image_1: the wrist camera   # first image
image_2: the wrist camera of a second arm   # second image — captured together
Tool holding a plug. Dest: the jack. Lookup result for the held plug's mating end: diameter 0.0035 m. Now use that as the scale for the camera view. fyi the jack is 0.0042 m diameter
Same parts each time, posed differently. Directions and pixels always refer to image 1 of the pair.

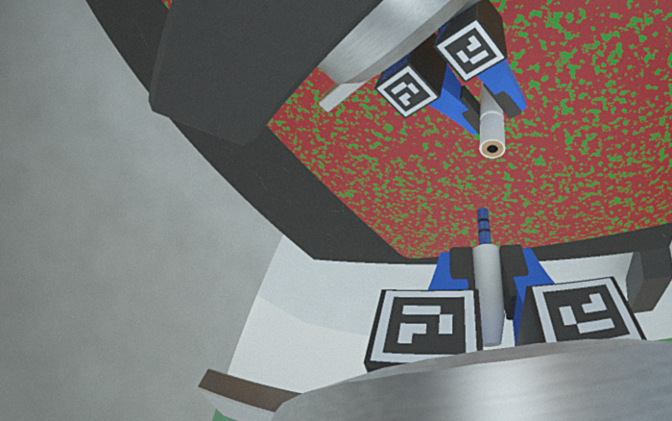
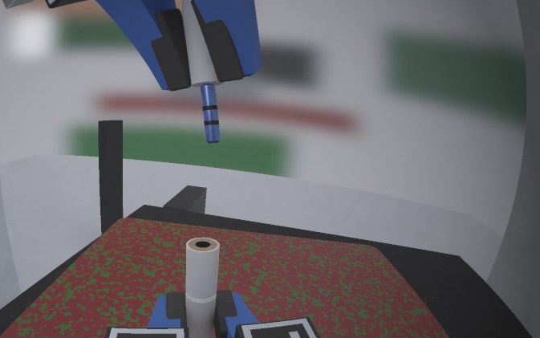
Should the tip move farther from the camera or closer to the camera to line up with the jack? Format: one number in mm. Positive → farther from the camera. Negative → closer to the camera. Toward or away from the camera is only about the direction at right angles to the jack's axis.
0.9
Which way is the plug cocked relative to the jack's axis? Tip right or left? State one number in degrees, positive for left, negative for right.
6
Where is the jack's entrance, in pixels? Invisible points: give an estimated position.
(492, 148)
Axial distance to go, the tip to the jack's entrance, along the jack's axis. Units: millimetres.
27.4 mm

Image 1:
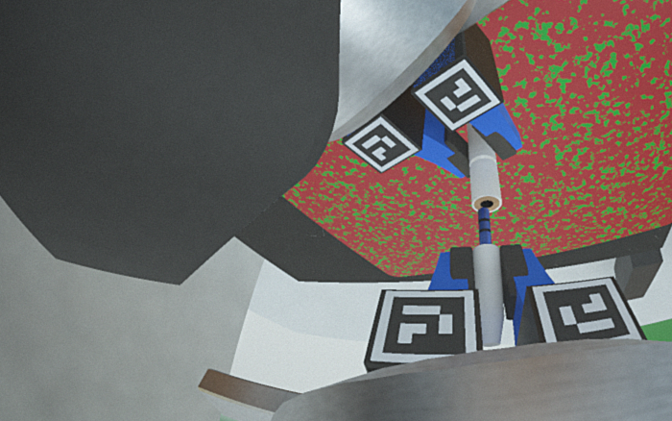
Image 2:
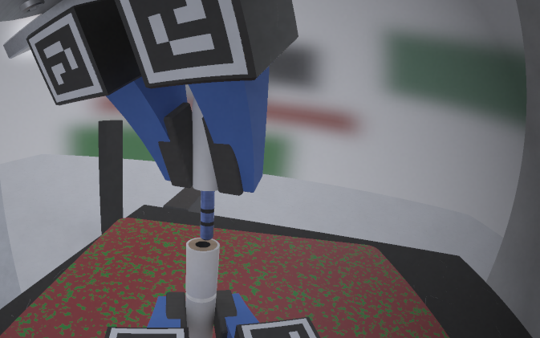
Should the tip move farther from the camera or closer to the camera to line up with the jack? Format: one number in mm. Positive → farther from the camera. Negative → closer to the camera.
0.4
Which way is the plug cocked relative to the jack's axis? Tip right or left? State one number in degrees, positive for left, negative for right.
0
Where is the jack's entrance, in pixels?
(486, 204)
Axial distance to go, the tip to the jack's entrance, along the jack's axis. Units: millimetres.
2.2 mm

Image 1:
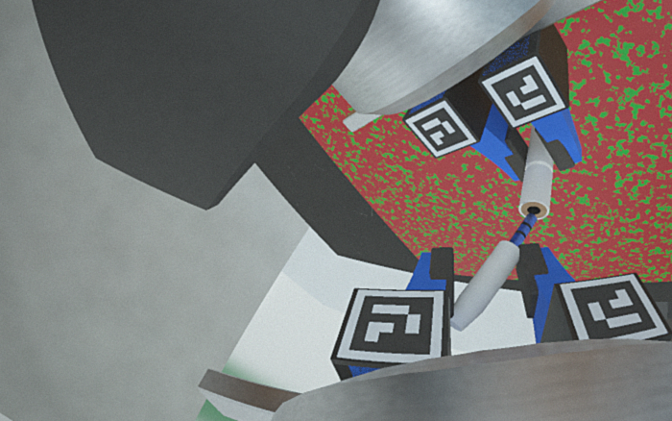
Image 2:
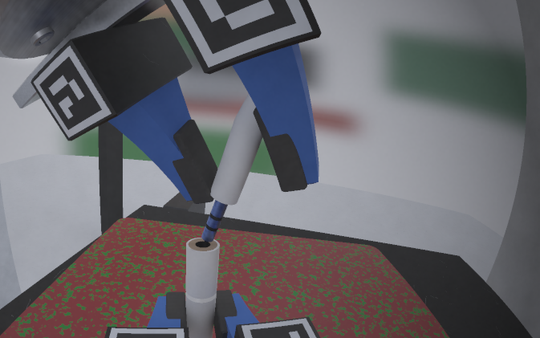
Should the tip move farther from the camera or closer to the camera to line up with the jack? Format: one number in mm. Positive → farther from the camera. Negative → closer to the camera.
-2.4
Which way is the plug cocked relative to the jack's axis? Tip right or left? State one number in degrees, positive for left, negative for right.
-20
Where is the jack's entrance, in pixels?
(533, 210)
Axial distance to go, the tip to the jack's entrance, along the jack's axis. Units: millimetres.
0.6 mm

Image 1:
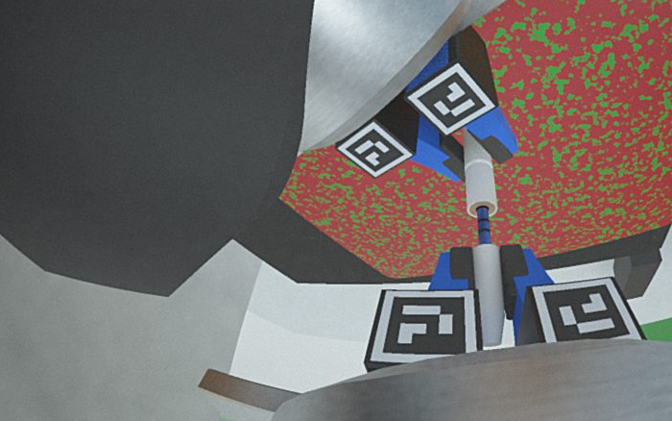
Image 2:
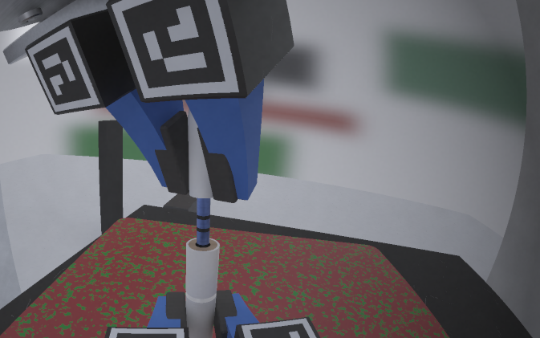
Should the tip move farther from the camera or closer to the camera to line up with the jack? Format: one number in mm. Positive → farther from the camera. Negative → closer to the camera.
0.0
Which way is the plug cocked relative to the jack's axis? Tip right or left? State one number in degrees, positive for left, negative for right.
0
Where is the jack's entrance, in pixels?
(482, 209)
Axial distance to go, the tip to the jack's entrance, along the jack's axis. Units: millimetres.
0.1 mm
